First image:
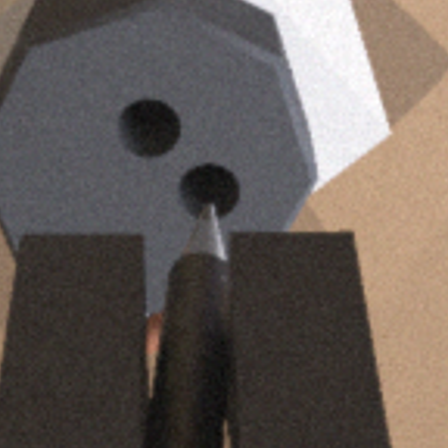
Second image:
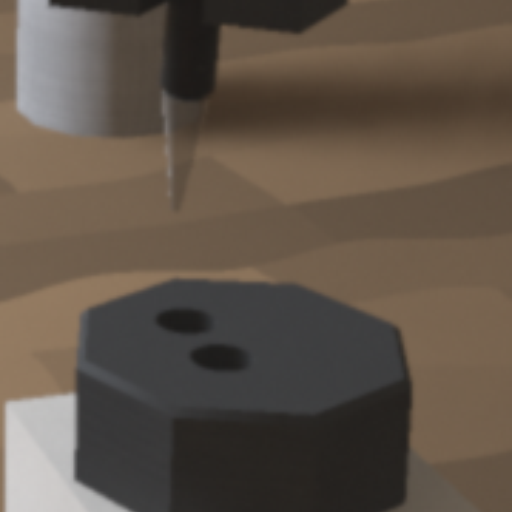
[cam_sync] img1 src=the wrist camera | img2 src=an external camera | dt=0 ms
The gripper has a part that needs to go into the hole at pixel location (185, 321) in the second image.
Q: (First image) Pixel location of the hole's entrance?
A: (208, 192)
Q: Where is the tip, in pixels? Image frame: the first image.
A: (208, 208)
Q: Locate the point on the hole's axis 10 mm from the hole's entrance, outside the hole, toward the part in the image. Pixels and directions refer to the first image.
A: (209, 228)
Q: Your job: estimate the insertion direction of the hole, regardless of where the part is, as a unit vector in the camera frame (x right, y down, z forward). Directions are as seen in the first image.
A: [0.01, -0.44, 0.90]
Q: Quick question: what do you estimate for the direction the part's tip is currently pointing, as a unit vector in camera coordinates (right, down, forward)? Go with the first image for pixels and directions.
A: [0.07, -0.44, 0.90]
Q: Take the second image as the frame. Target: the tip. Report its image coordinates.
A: (175, 209)
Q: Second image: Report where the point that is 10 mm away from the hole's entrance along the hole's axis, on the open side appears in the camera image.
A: (188, 251)
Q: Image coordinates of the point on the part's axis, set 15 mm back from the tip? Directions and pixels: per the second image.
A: (185, 100)
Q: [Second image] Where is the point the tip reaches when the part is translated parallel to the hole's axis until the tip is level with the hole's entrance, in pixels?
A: (171, 341)
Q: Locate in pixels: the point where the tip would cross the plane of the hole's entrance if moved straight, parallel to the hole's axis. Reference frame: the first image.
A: (206, 142)
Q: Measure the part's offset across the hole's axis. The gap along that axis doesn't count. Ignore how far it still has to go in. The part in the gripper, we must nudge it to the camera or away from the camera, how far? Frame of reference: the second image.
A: Away from the camera, 6.6 mm.
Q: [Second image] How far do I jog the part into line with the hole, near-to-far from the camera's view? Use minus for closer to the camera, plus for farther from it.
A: +6.6 mm
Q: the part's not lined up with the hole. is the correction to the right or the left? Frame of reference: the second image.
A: to the right
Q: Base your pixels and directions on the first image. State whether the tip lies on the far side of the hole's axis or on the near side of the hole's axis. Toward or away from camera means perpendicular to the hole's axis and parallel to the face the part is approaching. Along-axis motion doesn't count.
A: near side
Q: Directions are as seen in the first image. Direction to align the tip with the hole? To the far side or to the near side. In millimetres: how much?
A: 6.9 mm to the far side
